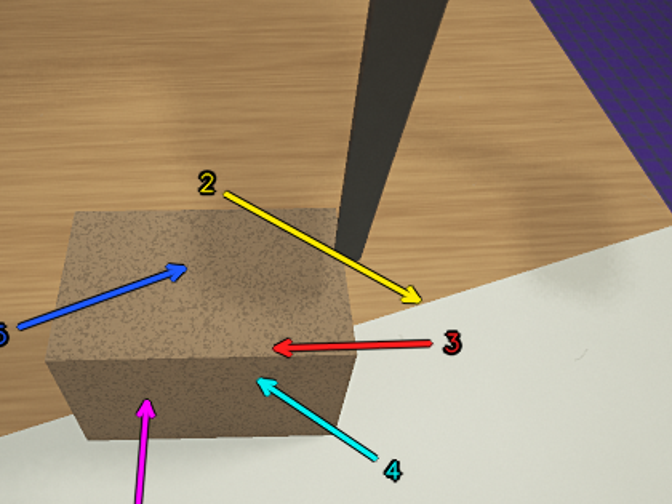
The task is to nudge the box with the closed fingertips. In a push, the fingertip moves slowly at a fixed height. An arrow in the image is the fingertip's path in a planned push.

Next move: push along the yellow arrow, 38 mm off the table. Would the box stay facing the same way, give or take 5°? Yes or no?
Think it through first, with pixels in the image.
The push goes from [226, 194] to [417, 300].
In the image, it goes mostly right.
The center of mass is at [208, 327]. Projected to the push's height, it's at [207, 311].
The push's line passes above the center of mass.
Pushing right, above the center of mass, turns it clockwise.
Answer: No
